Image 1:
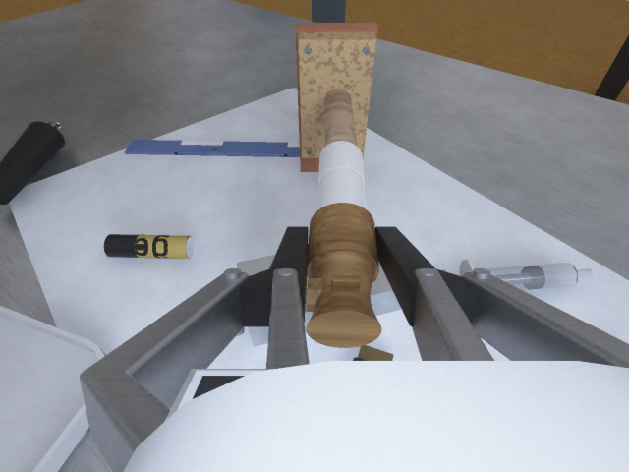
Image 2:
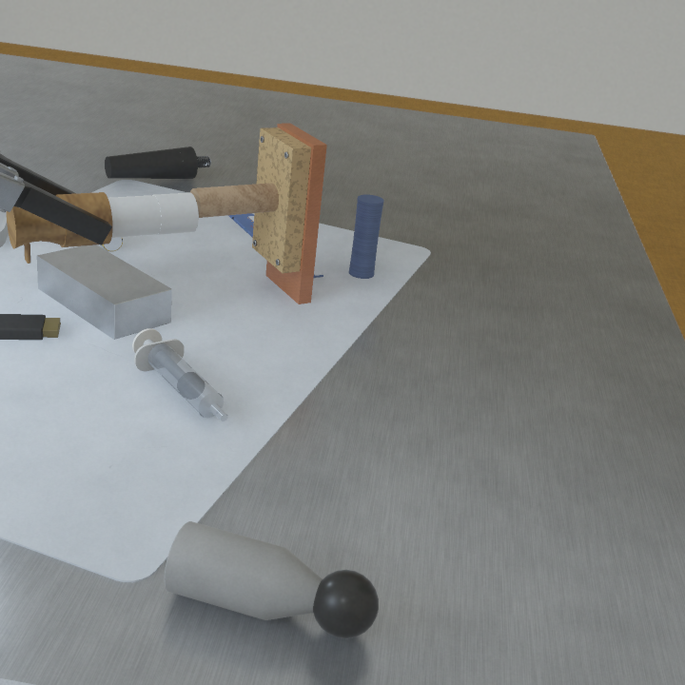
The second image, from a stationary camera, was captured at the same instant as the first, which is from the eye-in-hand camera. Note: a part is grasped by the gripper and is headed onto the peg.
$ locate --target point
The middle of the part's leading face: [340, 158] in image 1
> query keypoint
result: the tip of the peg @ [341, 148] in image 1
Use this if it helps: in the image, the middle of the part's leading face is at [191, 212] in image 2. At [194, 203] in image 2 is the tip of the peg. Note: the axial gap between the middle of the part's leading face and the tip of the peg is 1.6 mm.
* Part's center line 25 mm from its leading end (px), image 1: [341, 188]
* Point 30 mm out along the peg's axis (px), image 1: [344, 183]
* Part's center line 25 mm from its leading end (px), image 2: [151, 215]
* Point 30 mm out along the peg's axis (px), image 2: [146, 207]
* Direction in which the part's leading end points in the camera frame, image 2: [0.88, -0.13, 0.46]
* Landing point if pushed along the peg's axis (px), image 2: [194, 212]
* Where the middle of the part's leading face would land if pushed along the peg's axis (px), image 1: [340, 157]

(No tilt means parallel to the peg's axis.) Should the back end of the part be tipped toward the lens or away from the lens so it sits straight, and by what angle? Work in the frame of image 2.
Toward the lens, 1.9°

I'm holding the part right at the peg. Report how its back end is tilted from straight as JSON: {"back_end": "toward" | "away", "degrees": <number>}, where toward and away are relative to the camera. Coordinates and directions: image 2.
{"back_end": "away", "degrees": 1.9}

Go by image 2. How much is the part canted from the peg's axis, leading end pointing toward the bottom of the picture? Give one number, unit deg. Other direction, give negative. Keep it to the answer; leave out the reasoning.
0.9

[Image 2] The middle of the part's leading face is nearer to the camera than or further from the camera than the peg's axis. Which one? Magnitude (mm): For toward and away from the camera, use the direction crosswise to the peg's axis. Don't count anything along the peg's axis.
2 mm further

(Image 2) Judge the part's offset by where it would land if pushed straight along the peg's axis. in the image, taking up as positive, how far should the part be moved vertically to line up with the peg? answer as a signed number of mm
+5 mm

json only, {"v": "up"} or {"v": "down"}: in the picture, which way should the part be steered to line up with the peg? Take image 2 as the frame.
{"v": "up"}
